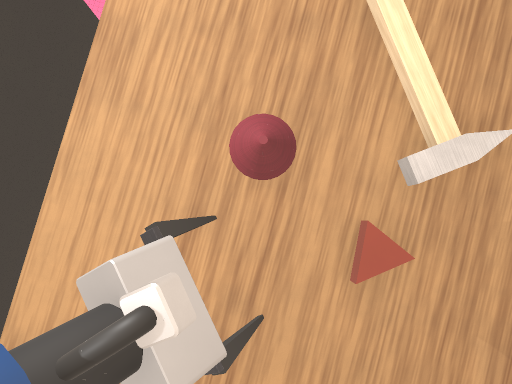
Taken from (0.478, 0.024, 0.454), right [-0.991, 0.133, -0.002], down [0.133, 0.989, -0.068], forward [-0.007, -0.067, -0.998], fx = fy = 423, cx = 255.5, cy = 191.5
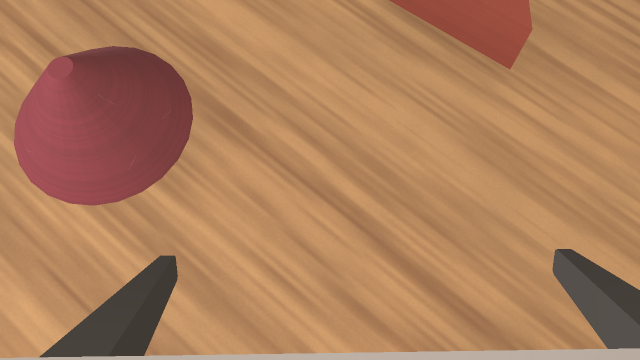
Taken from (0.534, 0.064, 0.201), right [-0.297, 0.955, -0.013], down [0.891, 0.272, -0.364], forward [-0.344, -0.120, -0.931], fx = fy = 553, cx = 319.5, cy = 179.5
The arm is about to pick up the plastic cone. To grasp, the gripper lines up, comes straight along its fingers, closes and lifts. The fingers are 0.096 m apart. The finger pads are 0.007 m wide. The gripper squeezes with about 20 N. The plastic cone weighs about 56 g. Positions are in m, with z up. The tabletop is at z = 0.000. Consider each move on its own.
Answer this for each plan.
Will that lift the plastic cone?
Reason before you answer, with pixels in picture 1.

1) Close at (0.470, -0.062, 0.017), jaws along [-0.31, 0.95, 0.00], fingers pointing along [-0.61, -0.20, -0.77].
Open fingertips: (233, 97) and (273, 178)
Their height above the table: 0.017 m
Way in: clear.
The fingers overlap it by 0.013 m from their tips.
They meet a corner or a slope.
That's too steep for friction to hold.
Answer: No.

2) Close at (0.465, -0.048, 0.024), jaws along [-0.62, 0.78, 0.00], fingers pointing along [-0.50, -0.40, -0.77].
Open fingertips: (226, 117) and (293, 181)
Their height above the table: 0.024 m
Way in: clear.
The fingers overlap it by 0.008 m from their tips.
They meet a corner or a slope.
That's too steep for friction to hold.
Answer: No.
